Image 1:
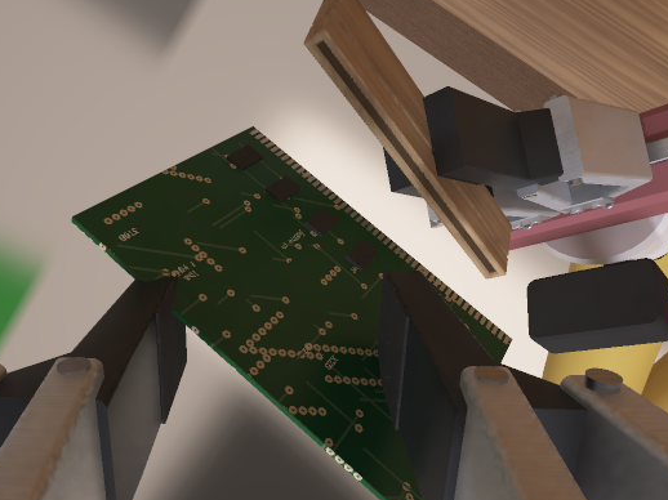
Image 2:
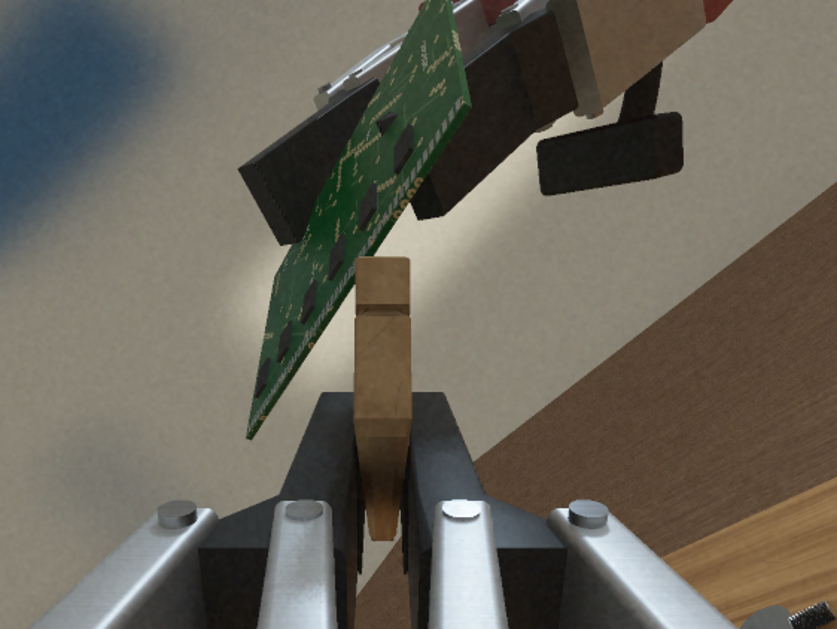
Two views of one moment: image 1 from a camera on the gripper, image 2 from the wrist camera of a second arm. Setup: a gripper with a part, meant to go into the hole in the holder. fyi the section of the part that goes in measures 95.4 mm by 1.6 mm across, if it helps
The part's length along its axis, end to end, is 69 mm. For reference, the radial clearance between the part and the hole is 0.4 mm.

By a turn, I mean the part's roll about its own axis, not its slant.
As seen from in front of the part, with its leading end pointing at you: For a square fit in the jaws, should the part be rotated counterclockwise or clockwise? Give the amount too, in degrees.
27° clockwise
